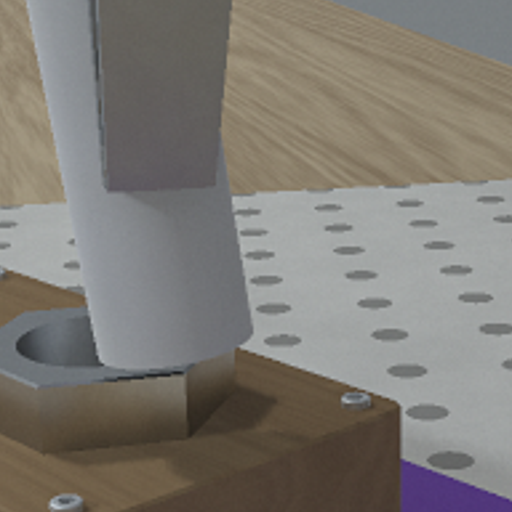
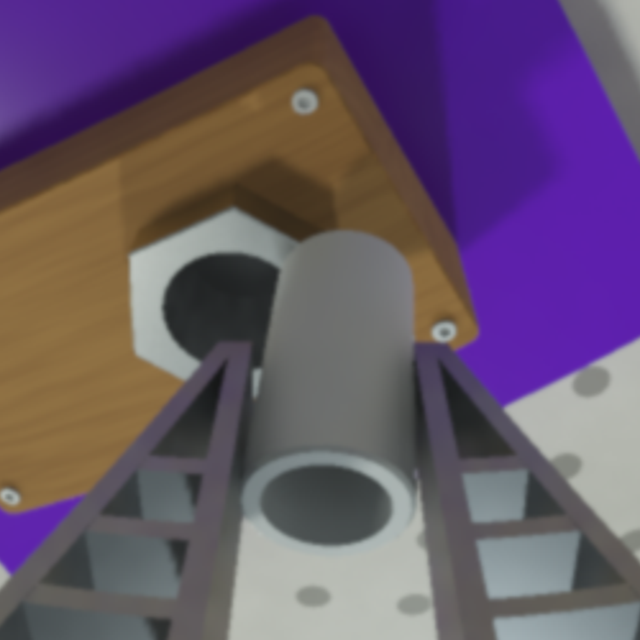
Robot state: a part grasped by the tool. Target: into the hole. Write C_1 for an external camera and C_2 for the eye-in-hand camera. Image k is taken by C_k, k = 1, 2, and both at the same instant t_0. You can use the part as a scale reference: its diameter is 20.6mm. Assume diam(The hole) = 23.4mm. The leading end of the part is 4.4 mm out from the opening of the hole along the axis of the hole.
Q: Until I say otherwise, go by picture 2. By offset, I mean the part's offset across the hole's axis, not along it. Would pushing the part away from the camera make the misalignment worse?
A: No
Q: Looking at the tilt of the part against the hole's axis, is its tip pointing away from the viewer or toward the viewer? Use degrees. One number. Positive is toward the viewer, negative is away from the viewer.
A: 7
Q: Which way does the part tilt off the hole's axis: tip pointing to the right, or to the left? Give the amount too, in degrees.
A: 3° right
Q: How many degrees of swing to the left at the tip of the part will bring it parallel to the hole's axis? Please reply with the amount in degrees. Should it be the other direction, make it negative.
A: 3
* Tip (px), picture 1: (175, 343)
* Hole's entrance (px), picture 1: (98, 339)
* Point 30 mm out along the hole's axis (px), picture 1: (82, 128)
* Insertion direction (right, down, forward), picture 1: [0.04, 0.92, 0.38]
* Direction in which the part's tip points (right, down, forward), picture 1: [0.17, 0.92, 0.34]
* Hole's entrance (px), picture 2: (233, 313)
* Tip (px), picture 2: (345, 285)
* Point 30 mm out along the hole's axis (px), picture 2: (212, 420)
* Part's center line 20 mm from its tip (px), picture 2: (339, 366)
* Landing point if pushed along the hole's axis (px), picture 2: (345, 271)
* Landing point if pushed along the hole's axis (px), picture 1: (177, 374)
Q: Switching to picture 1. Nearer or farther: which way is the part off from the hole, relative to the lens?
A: Nearer
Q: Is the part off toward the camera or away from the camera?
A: toward the camera
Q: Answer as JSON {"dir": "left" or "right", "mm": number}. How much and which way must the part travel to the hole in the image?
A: {"dir": "left", "mm": 10.5}
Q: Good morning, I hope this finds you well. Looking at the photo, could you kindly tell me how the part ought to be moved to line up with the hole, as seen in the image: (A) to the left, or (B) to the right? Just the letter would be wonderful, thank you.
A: A
